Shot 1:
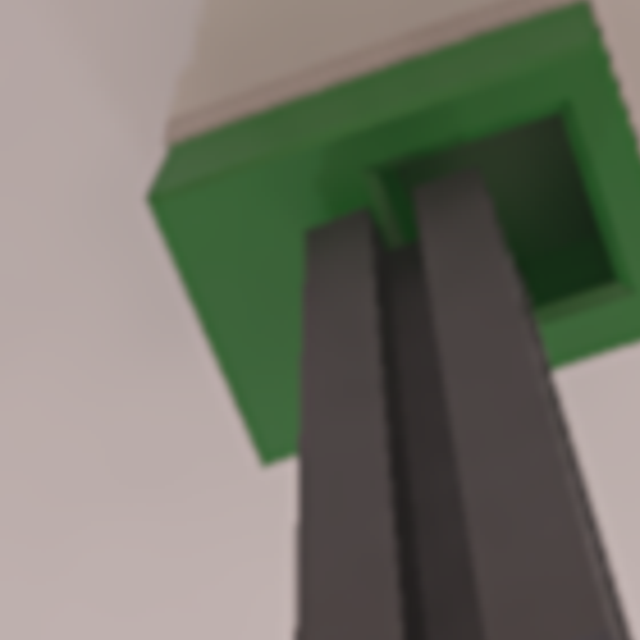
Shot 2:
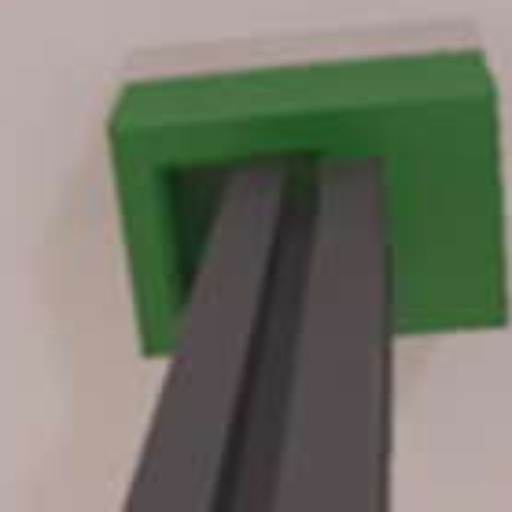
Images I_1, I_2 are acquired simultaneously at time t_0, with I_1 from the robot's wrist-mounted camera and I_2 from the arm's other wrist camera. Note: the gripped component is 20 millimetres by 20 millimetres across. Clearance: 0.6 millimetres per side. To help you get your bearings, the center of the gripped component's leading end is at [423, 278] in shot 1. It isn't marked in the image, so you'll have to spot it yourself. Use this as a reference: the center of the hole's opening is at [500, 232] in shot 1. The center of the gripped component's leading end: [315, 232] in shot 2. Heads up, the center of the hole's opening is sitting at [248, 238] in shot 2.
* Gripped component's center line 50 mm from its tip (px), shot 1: [451, 463]
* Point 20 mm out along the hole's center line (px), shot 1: [507, 293]
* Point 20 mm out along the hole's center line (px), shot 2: [242, 293]
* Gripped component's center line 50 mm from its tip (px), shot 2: [291, 393]
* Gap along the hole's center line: 3 mm
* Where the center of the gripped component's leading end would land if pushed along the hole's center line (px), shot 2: [315, 224]
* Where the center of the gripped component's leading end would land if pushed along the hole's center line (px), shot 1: [423, 268]

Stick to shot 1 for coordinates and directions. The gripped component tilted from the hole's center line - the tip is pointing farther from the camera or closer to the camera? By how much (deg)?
Farther, 1 degree

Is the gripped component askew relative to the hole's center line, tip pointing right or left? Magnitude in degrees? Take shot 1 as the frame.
Left, 3 degrees

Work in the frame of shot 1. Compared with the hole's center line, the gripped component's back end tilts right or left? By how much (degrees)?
Right, 3 degrees

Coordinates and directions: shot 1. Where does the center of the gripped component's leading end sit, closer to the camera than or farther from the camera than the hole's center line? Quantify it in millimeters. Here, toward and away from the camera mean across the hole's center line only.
Farther, 4 mm

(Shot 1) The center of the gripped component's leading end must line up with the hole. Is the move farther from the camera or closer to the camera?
Closer

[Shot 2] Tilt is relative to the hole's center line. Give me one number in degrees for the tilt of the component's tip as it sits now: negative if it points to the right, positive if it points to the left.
-3°

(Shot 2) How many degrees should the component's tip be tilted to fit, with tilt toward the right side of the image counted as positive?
-3°
